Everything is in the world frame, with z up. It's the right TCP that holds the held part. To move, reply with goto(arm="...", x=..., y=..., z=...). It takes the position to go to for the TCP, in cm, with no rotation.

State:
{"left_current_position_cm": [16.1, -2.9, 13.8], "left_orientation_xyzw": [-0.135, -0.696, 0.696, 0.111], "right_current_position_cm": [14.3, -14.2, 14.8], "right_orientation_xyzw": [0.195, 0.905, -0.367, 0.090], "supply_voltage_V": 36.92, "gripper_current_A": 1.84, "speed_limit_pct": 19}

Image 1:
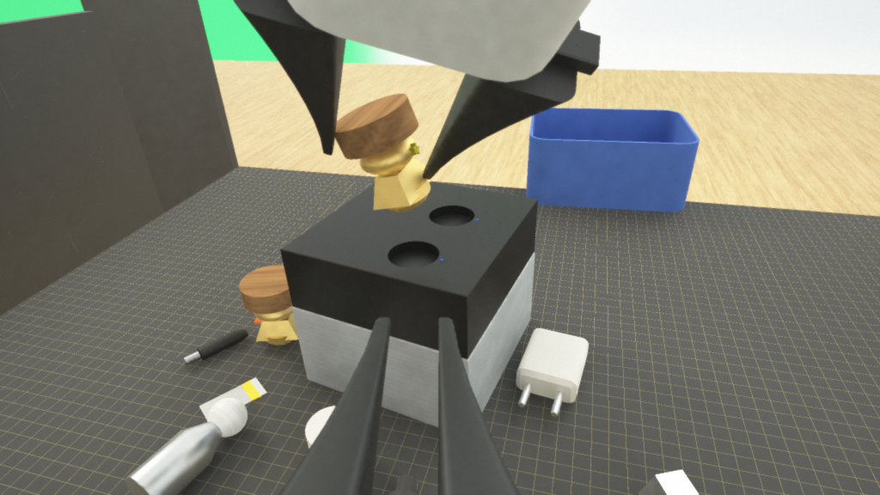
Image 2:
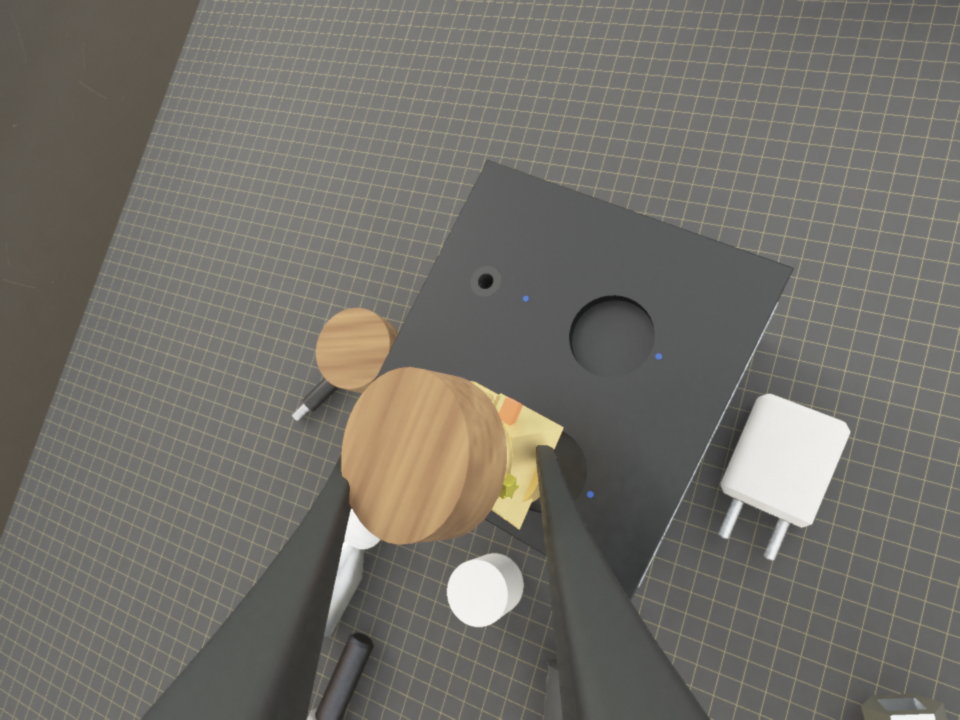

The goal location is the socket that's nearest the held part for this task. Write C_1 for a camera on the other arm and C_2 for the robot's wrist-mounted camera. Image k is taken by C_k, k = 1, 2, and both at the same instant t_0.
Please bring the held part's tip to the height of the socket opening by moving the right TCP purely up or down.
goto(arm="right", x=14.3, y=-14.2, z=11.8)
